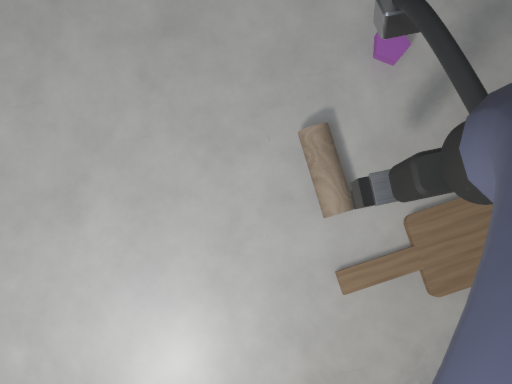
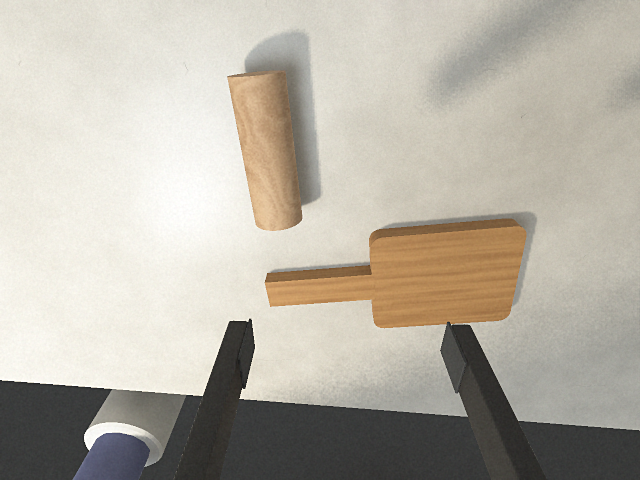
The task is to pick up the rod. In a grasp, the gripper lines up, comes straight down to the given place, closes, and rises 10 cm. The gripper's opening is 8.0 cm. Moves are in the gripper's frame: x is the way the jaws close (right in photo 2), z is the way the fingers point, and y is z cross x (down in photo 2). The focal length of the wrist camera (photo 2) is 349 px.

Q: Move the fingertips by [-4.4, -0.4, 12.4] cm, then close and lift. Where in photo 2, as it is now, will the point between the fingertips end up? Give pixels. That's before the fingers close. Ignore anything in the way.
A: [279, 204]

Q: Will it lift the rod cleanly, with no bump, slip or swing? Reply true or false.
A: true

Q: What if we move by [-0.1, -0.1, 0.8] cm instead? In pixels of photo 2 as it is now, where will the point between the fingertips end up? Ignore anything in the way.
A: [345, 320]

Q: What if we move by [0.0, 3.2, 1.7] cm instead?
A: [343, 356]
